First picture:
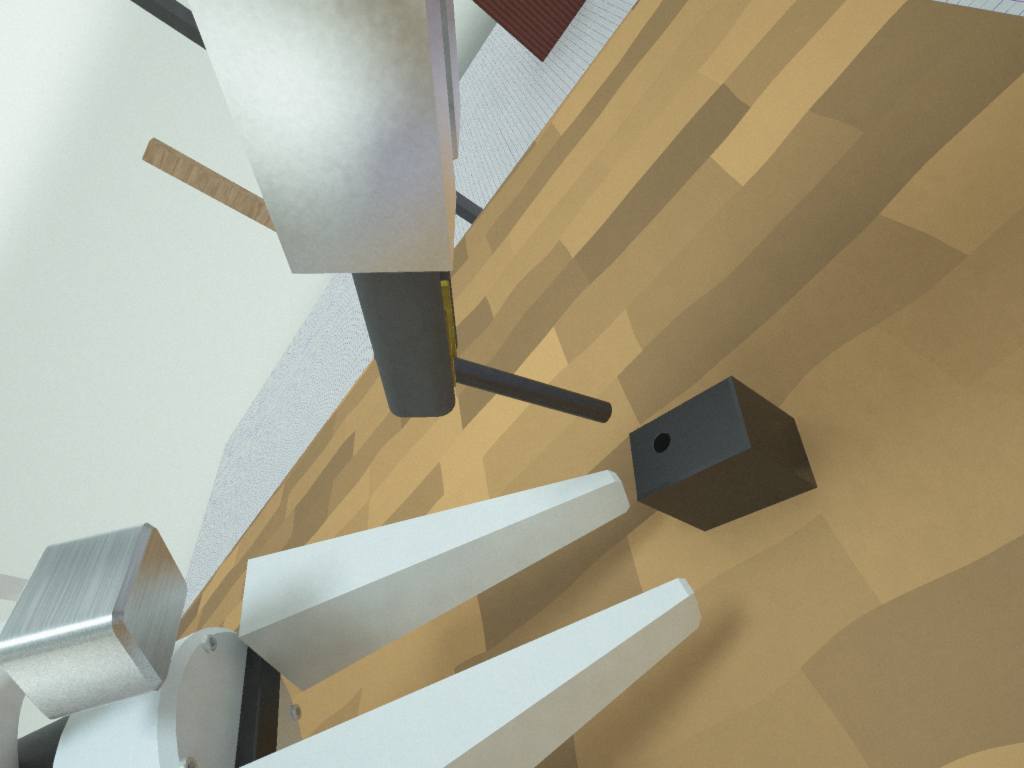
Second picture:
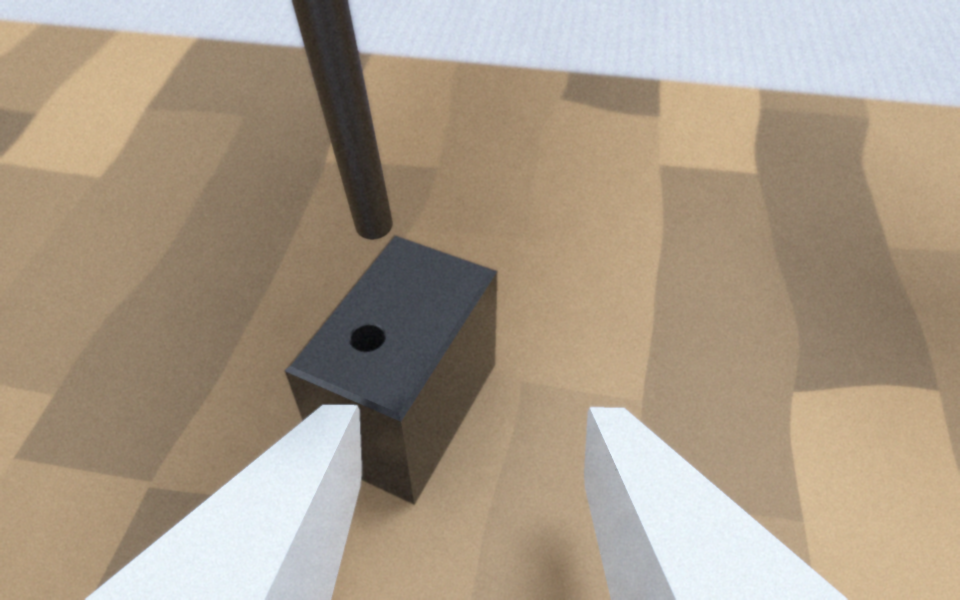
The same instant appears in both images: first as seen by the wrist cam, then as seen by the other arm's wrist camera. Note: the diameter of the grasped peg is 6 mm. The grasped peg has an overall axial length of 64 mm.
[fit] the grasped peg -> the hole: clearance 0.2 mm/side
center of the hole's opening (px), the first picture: [661, 442]
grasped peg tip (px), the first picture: [605, 412]
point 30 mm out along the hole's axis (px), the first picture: [590, 404]
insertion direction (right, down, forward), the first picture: [0.78, 0.40, 0.49]
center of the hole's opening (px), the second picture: [367, 337]
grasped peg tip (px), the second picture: [374, 225]
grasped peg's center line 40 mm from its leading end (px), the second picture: [321, 7]
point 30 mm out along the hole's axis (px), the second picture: [343, 217]
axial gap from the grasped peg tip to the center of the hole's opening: 27.2 mm
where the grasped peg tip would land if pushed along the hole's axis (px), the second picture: [390, 332]
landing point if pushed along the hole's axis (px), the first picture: [670, 447]

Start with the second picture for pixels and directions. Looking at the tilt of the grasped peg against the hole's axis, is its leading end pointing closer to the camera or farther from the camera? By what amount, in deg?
farther, 10.6°

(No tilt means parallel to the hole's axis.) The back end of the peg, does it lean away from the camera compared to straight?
No

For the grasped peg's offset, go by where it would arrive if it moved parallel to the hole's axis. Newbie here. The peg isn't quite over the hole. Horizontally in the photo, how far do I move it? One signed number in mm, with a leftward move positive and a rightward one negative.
+4.4 mm

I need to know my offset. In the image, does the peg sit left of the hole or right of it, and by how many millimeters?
Right of it, 4.4 mm

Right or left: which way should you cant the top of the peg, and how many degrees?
Right, 3.1 degrees
